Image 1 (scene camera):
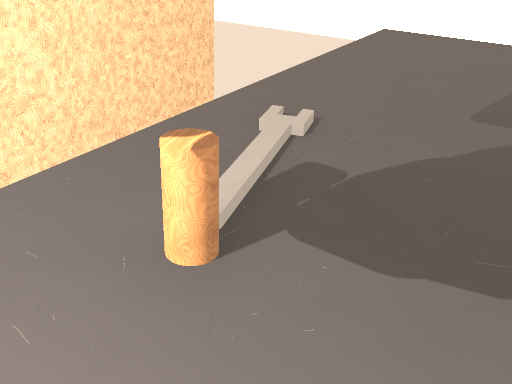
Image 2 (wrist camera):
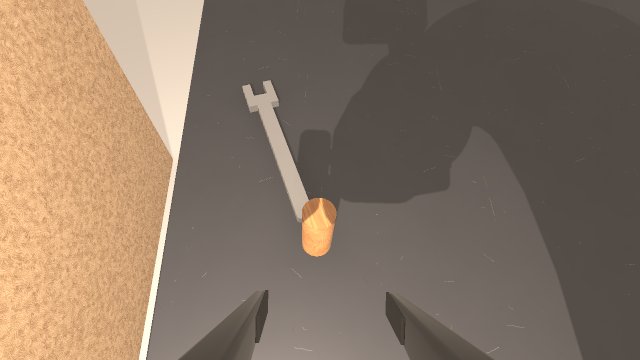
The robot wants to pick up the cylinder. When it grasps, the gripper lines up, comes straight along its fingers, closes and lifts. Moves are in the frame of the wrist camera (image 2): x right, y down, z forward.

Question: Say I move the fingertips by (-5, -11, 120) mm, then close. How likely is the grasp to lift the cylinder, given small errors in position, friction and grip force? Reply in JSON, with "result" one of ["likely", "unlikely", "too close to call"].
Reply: {"result": "unlikely"}

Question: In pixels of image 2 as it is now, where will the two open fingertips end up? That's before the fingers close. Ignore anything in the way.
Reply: (284, 235) and (351, 237)
